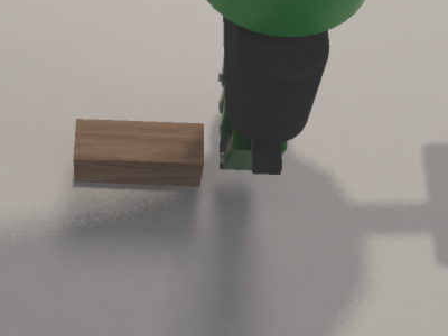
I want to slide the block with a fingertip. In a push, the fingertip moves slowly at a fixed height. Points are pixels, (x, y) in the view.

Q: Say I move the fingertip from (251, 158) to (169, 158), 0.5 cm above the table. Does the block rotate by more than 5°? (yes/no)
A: no
